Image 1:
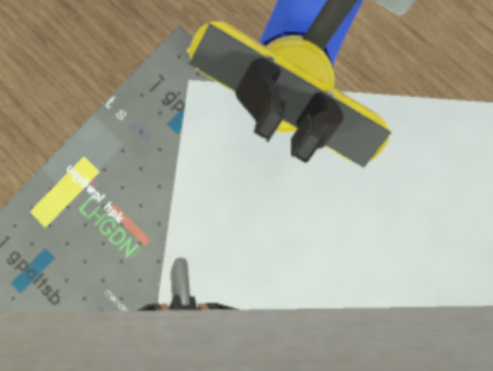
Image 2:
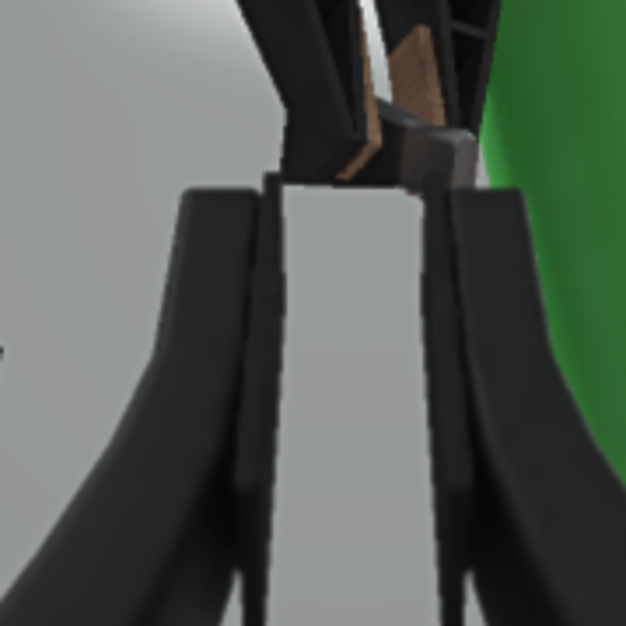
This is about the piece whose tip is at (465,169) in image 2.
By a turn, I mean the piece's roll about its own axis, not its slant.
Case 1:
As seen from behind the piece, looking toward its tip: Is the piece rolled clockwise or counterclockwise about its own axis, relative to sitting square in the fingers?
clockwise
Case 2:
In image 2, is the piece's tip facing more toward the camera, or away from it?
toward
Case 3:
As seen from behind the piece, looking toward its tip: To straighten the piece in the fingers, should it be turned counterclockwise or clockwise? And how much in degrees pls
9.1° counterclockwise
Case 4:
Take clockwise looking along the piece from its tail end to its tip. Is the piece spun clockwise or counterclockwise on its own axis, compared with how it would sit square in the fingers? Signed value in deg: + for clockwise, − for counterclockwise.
+9.1
